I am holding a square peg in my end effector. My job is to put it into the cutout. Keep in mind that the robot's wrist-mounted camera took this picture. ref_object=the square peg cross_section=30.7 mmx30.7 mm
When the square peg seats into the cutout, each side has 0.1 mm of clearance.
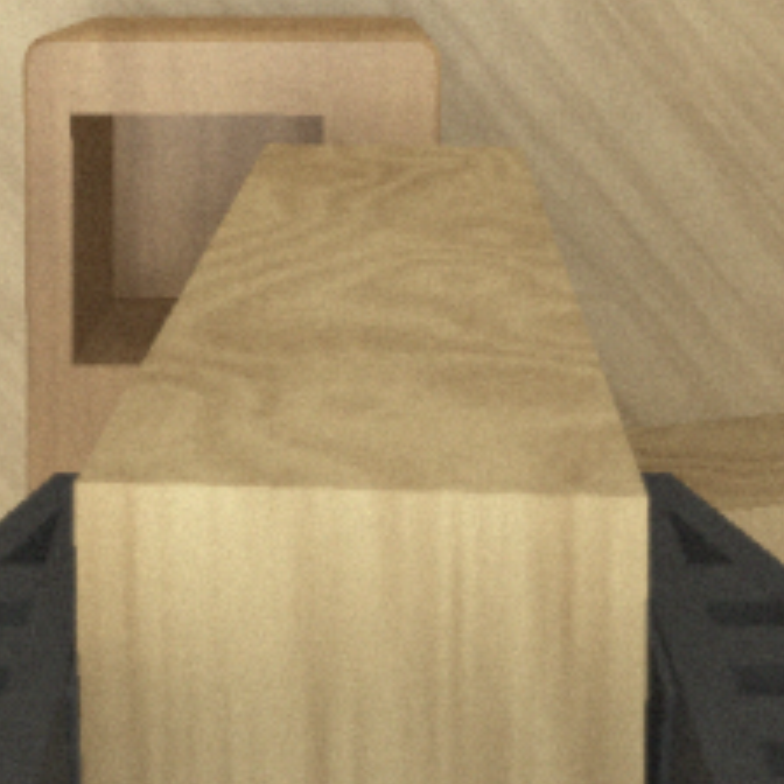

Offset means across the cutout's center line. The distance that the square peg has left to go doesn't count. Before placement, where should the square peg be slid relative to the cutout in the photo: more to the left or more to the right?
It should be slid more to the left.
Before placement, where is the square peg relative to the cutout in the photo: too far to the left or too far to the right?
It's too far to the right.
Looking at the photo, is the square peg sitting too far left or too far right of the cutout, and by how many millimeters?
Too far right, 23.8 mm
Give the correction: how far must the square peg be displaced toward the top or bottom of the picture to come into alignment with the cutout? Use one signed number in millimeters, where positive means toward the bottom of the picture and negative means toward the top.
-3.3 mm
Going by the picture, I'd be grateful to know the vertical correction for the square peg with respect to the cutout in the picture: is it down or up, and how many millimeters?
Up, 3.3 mm
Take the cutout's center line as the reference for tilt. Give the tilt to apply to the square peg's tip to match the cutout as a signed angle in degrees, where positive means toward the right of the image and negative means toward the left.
-3°
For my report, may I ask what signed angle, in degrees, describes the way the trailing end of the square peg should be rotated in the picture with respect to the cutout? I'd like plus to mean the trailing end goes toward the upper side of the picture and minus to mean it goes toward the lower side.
+2°
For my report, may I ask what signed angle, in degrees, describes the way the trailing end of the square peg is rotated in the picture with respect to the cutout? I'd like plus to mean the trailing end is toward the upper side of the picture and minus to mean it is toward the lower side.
-2°
